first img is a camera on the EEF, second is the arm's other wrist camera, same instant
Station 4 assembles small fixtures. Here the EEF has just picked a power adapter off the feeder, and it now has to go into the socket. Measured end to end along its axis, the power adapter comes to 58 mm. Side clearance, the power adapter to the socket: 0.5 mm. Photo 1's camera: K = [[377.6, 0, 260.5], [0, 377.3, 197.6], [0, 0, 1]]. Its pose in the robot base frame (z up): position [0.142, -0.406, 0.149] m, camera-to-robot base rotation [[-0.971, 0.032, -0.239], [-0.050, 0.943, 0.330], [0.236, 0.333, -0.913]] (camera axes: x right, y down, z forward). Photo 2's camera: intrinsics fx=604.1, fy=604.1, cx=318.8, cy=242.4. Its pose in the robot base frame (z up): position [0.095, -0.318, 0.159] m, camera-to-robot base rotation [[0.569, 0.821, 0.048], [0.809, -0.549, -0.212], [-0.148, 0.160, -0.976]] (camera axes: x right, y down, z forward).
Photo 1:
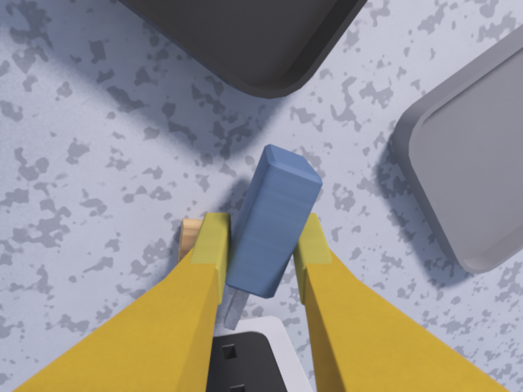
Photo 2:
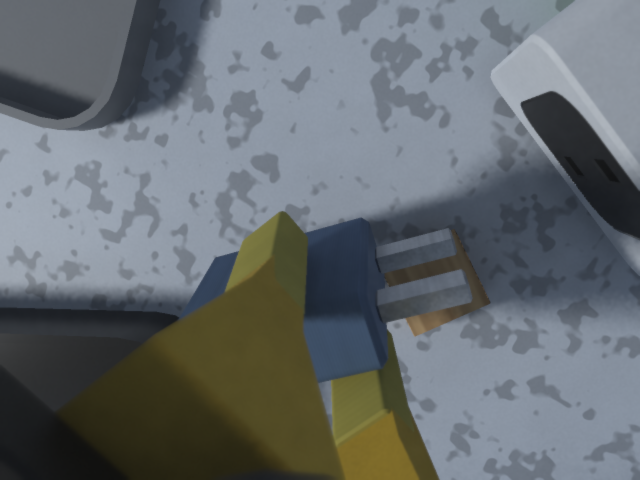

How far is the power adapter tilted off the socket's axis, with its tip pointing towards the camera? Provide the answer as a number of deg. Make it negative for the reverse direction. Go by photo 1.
3
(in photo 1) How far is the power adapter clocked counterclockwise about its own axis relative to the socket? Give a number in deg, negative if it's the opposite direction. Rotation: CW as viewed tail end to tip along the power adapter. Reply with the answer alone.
-14
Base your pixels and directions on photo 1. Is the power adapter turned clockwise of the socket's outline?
Yes.
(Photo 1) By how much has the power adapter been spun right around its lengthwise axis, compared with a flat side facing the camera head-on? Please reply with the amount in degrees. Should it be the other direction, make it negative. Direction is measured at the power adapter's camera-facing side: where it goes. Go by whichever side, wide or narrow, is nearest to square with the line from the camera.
8
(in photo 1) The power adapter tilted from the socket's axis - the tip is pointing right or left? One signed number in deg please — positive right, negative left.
-21
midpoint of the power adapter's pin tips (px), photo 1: (231, 306)
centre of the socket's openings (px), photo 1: (233, 371)
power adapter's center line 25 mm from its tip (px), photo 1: (255, 246)
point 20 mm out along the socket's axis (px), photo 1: (232, 329)
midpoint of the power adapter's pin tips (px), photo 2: (460, 260)
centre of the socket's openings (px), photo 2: (588, 169)
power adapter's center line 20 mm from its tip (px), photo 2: (366, 284)
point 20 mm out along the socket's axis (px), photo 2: (501, 230)
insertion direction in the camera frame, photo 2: [0.78, -0.59, -0.21]
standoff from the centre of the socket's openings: 30.1 mm
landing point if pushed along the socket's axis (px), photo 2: (589, 170)
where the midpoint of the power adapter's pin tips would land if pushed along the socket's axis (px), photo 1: (233, 371)
